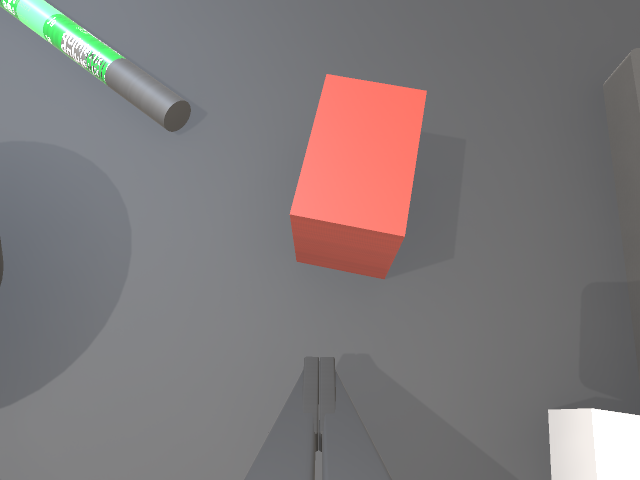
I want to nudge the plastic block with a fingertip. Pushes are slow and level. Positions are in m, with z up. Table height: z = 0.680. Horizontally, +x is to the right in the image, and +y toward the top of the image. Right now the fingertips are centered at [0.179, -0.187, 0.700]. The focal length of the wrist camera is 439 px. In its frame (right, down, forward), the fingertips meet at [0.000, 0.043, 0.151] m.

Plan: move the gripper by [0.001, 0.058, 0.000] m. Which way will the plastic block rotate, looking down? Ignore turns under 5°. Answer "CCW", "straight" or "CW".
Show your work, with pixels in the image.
The push goes from [319, 365] to [320, 212].
In the image, it goes mostly up.
The center of mass is at [357, 182]. Projected to the push's height, it's at [356, 186].
The push's line passes left of the center of mass.
Pushing up, left of the center of mass, turns it clockwise.
Answer: CW

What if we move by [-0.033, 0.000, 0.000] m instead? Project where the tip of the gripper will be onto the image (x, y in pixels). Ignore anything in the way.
[223, 365]
